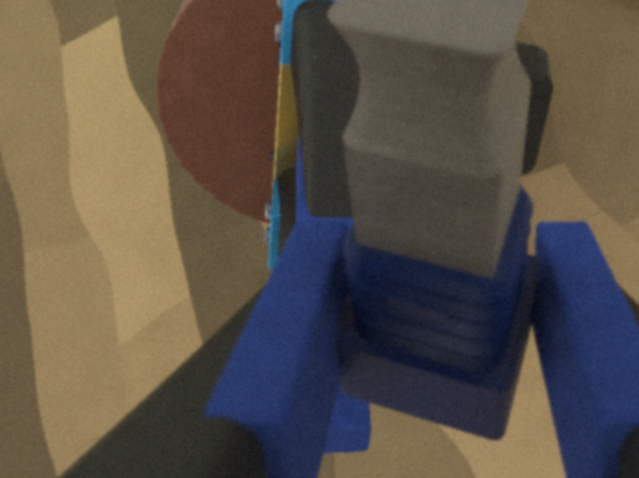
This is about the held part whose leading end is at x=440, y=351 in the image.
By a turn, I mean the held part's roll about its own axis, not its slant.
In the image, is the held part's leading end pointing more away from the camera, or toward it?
away
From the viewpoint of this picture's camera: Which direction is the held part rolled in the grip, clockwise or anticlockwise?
clockwise
